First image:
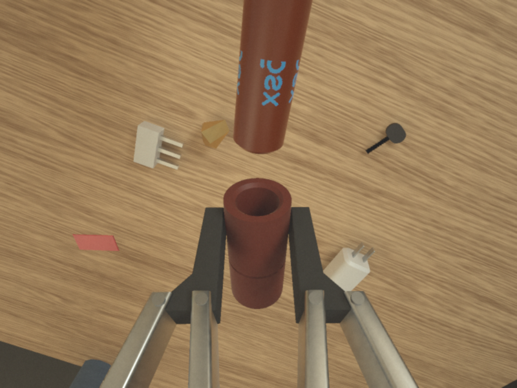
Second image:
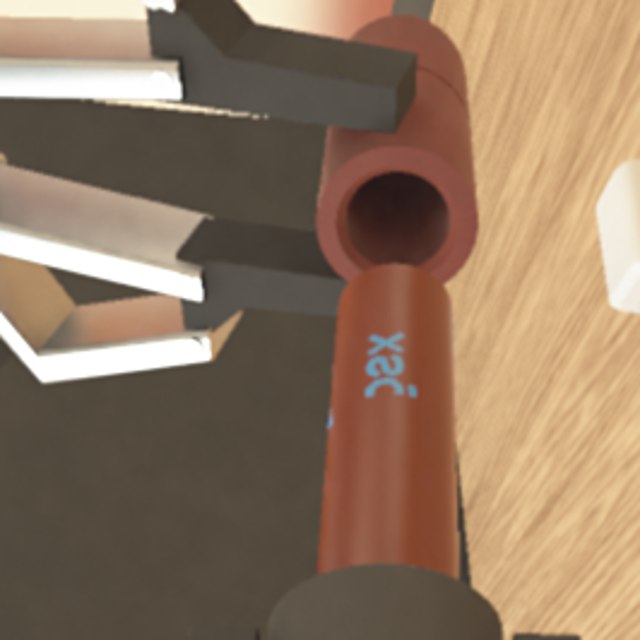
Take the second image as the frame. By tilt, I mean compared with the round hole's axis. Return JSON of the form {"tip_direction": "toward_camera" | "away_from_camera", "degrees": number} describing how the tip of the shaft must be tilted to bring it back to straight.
{"tip_direction": "away_from_camera", "degrees": 7}
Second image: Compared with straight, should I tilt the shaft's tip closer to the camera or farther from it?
Farther from the camera.
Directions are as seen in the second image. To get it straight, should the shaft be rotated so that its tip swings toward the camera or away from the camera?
Away from the camera
